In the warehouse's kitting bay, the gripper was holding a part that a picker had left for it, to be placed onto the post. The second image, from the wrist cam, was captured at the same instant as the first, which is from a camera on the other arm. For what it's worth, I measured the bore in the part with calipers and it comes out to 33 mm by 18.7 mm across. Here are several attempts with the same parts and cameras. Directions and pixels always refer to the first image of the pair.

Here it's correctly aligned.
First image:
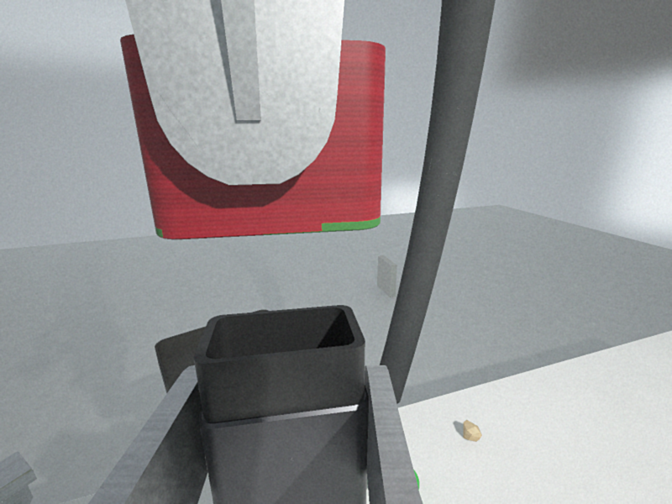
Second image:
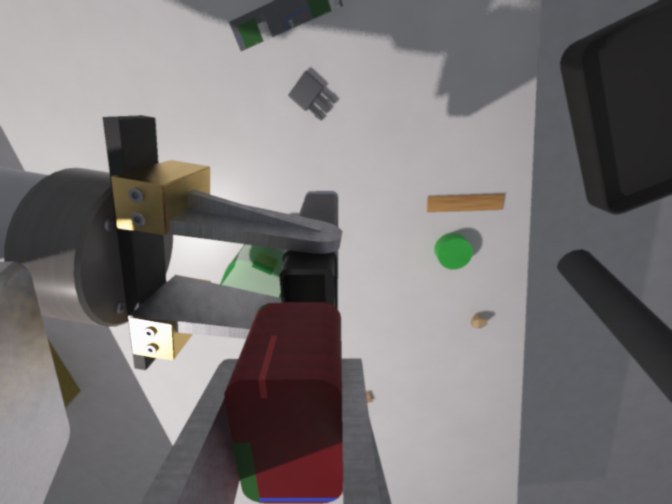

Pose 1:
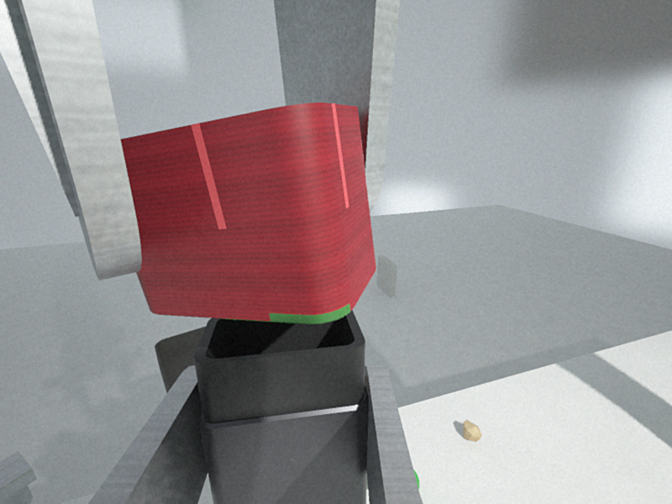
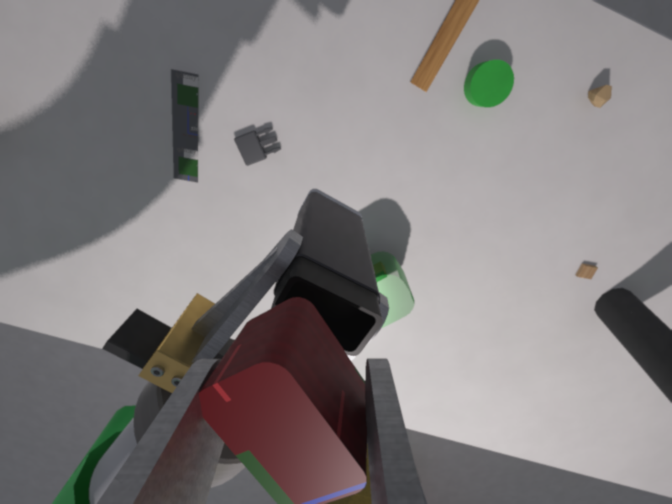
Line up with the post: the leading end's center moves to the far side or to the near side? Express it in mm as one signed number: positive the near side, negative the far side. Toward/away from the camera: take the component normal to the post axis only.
-6.8

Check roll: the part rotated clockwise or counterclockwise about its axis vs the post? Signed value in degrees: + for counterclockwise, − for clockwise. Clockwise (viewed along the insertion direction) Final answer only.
-29

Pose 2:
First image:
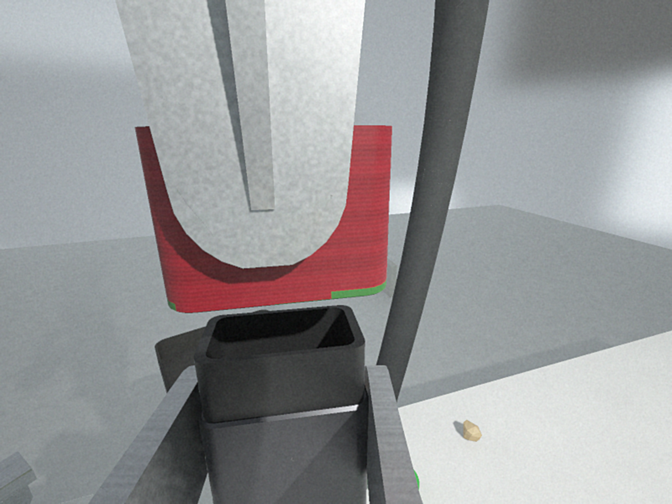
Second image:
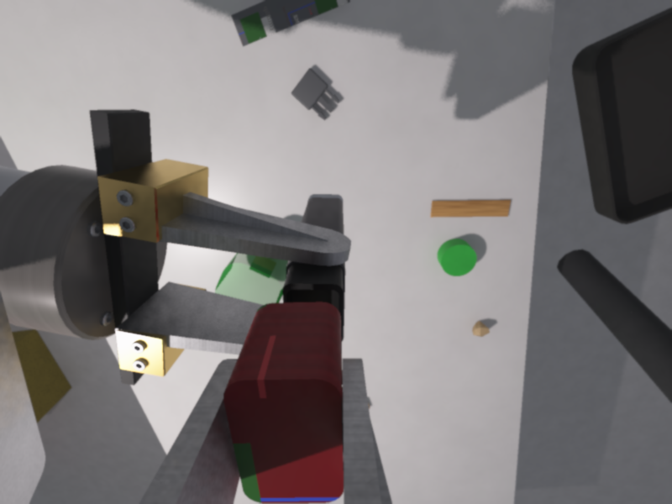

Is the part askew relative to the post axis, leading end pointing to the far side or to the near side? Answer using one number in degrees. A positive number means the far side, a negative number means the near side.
0

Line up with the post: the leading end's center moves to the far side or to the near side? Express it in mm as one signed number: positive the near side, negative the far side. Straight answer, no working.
-2.5

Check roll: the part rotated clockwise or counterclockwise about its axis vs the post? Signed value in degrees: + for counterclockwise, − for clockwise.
2

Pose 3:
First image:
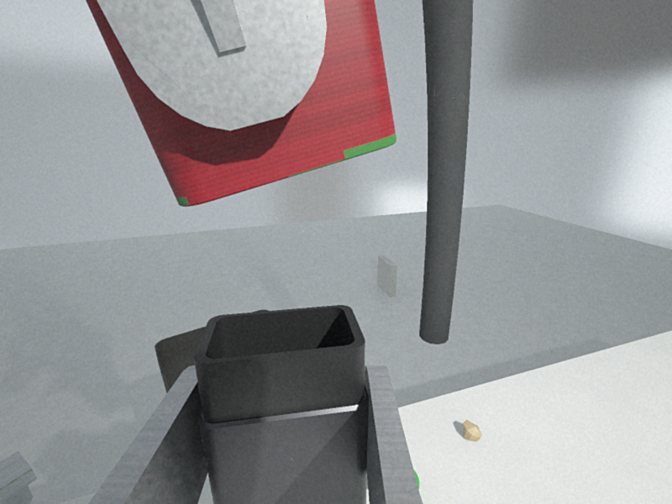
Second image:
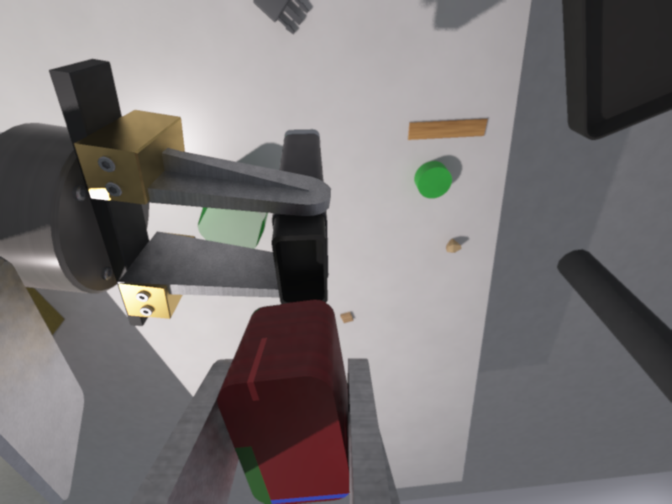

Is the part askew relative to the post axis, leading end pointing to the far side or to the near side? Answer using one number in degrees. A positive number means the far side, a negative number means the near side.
4

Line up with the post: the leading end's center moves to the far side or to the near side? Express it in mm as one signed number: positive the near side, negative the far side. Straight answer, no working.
0.3

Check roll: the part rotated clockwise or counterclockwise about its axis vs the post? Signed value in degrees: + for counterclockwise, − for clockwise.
8
